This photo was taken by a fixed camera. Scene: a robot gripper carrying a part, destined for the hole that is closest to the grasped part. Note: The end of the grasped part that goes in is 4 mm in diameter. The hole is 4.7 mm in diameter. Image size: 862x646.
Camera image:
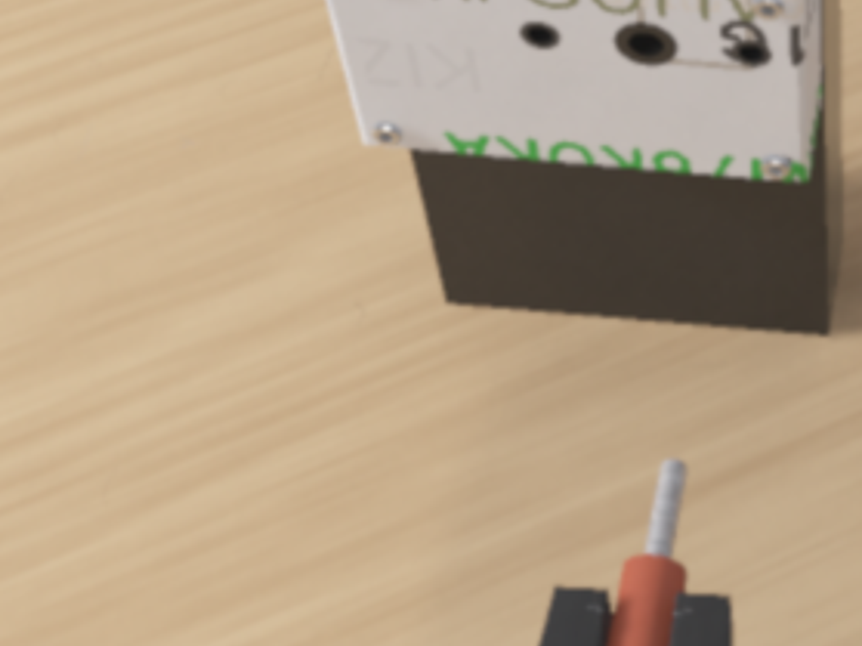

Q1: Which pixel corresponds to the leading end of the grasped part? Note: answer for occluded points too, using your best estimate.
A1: (675, 463)

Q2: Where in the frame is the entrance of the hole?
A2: (751, 53)

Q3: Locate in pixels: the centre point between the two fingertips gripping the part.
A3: (644, 606)

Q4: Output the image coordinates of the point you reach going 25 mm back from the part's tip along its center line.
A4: (647, 613)

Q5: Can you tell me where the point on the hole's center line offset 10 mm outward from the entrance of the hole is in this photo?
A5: (743, 97)

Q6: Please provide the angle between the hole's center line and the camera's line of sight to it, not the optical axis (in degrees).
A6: 49°

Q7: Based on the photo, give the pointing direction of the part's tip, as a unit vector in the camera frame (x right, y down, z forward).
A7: [0.06, -0.78, 0.62]

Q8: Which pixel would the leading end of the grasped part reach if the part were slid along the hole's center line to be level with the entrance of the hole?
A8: (751, 52)
